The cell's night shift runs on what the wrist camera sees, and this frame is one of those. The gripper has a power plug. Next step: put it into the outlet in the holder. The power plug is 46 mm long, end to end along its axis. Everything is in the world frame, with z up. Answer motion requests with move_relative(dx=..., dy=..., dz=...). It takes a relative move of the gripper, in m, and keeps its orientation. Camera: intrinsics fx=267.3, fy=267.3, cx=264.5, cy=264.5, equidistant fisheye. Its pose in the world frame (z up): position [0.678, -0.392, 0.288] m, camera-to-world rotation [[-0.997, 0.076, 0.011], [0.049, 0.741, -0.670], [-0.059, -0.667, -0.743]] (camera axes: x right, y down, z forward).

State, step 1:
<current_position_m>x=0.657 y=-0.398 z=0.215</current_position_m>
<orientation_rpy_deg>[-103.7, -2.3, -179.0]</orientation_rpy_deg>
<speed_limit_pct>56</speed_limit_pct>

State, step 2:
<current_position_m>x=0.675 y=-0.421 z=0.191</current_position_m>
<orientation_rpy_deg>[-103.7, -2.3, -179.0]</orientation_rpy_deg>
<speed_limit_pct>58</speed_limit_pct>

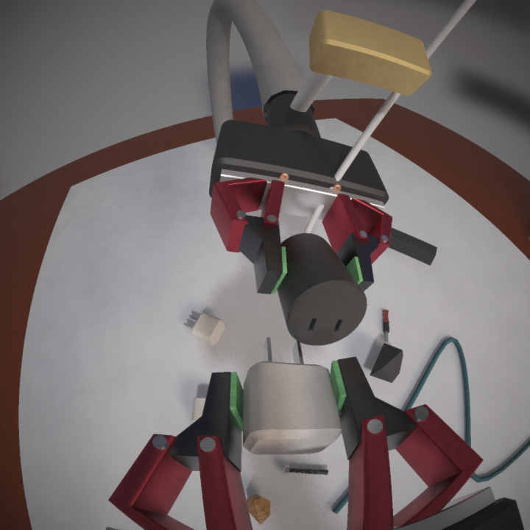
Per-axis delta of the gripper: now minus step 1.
x=0.018 y=-0.023 z=-0.024
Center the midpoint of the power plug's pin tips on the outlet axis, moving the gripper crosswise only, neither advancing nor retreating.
move_relative(dx=-0.021, dy=-0.002, dz=0.000)
